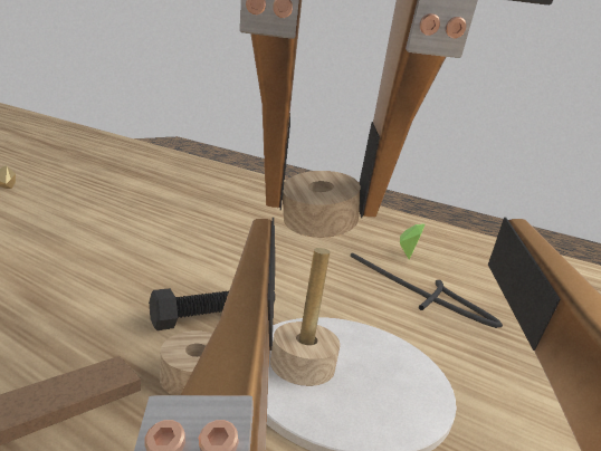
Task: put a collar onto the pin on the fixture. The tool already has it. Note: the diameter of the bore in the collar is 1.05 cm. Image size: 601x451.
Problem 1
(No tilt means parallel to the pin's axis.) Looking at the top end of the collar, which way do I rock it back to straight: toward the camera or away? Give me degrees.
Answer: Away from the camera, 13°
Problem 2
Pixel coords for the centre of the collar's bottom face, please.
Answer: [321, 218]
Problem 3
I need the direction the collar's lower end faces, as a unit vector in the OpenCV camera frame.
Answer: [0.04, 0.84, 0.54]
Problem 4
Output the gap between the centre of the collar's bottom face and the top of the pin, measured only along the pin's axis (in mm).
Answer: 15 mm
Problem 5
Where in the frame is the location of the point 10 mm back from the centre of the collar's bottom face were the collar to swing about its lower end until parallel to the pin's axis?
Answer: [324, 195]
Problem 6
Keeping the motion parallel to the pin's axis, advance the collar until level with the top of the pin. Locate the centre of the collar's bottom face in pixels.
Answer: [315, 251]
